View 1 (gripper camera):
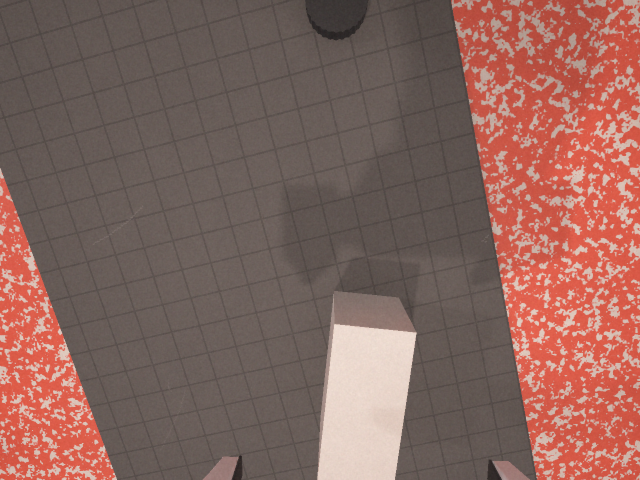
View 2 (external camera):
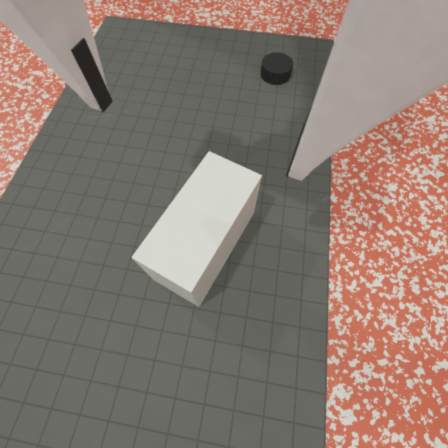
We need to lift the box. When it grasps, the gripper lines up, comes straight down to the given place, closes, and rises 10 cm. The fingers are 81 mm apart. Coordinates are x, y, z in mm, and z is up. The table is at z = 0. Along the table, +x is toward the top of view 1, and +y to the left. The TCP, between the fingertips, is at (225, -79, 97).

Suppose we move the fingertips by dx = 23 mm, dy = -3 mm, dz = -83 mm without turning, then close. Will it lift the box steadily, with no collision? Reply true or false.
true
